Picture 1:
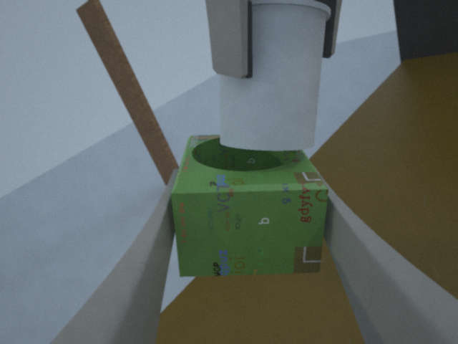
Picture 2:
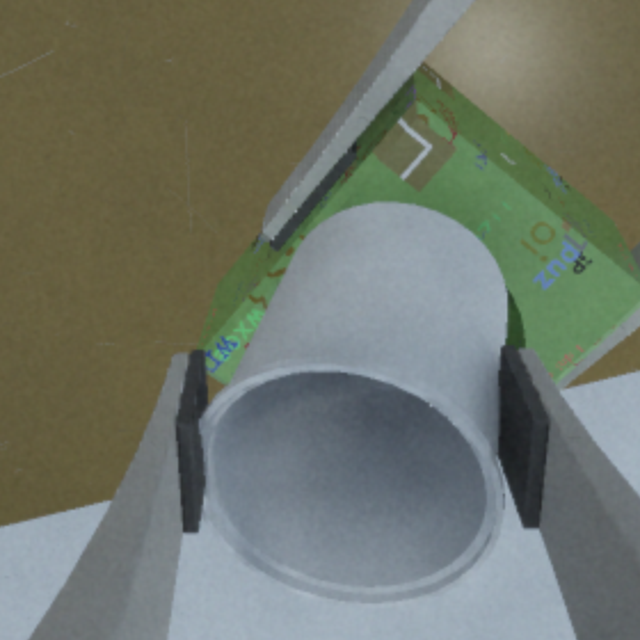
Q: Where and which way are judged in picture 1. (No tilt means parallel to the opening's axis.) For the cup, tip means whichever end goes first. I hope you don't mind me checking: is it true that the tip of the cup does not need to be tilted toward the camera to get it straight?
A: Yes

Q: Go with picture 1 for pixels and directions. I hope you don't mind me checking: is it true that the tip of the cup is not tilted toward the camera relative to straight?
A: No

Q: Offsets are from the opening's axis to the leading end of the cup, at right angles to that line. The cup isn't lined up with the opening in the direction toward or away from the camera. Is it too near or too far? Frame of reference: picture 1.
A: Too near

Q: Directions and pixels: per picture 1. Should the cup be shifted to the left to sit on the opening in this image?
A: Yes

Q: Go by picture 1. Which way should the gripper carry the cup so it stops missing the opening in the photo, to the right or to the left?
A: It should carry it to the left.
